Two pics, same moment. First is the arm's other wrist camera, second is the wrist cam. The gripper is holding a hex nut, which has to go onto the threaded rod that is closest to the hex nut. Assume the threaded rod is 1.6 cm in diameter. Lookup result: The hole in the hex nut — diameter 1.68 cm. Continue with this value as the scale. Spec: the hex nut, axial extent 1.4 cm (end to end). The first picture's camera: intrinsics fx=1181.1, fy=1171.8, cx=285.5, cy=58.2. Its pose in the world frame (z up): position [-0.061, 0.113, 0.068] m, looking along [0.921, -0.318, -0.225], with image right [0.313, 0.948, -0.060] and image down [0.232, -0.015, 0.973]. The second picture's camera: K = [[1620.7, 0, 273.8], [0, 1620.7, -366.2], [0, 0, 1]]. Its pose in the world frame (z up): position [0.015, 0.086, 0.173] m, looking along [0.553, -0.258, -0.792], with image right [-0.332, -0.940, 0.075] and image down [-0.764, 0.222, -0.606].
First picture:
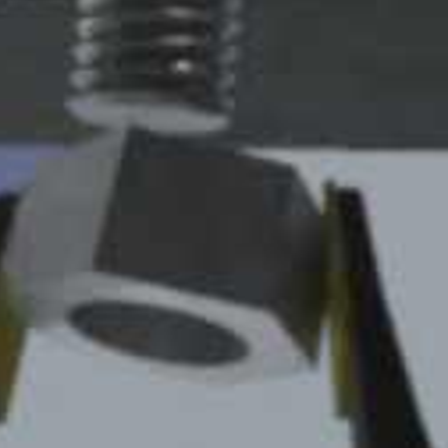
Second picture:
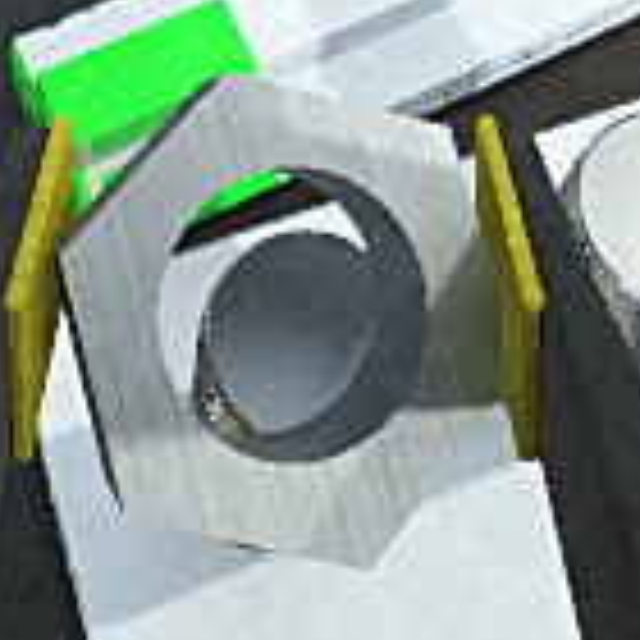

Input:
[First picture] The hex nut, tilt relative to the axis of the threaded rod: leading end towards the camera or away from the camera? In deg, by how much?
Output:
Away, 17°
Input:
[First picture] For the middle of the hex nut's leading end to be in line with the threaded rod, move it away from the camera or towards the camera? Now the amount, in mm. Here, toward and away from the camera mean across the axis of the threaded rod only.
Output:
Towards, 0.1 mm
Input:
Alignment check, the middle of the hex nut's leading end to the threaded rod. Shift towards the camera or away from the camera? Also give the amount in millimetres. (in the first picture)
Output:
Towards, 0.1 mm
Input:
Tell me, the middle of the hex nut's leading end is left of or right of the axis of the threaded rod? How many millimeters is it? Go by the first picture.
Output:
Right, 4.3 mm
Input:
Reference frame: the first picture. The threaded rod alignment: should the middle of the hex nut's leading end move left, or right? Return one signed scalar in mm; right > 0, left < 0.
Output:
-4.3
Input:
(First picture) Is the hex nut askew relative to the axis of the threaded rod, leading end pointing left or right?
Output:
Right
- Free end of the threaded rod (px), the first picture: (150, 119)
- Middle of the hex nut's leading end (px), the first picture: (188, 198)
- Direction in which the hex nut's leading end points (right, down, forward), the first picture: [0.16, -0.84, 0.51]
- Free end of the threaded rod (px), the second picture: (309, 335)
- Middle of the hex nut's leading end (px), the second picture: (257, 298)
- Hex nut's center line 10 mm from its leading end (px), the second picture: (284, 307)
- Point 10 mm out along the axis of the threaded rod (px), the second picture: (322, 296)
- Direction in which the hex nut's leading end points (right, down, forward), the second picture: [-0.18, 0.32, 0.93]
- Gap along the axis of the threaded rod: 7.2 mm
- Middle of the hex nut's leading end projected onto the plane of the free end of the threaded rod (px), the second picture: (250, 326)
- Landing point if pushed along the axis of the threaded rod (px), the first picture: (194, 123)
